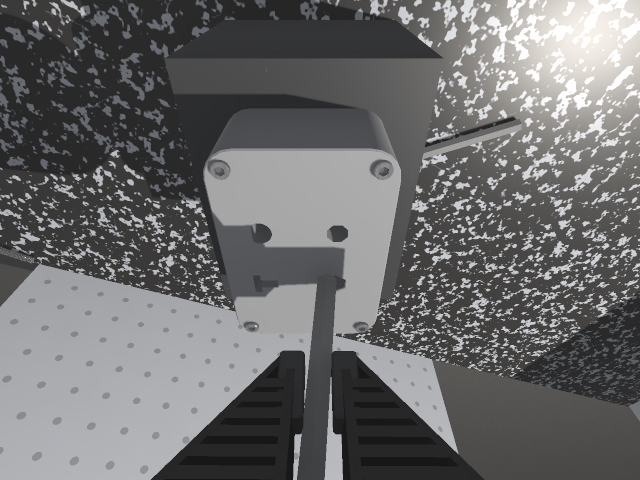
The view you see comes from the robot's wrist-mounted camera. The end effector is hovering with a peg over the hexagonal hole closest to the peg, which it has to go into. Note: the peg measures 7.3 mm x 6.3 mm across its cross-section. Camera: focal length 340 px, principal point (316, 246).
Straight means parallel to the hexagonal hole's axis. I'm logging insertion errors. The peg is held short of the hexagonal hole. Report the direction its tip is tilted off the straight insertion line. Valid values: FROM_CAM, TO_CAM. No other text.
TO_CAM

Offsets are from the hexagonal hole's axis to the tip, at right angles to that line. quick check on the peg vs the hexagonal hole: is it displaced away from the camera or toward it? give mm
toward the camera, 4 mm

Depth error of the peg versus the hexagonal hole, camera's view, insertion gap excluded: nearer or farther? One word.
nearer

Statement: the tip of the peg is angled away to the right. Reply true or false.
true

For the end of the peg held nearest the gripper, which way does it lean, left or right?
left

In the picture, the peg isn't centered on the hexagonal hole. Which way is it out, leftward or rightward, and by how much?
Leftward, 3 mm
